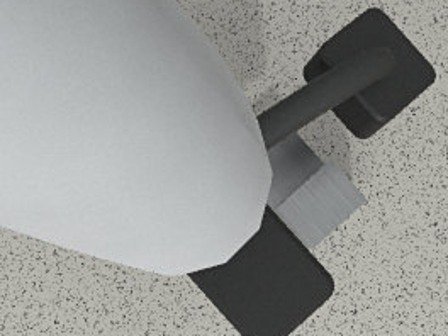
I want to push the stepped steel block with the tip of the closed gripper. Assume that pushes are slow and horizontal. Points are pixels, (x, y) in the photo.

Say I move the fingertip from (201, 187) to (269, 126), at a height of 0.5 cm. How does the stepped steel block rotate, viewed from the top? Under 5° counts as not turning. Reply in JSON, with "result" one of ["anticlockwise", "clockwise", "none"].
{"result": "clockwise"}
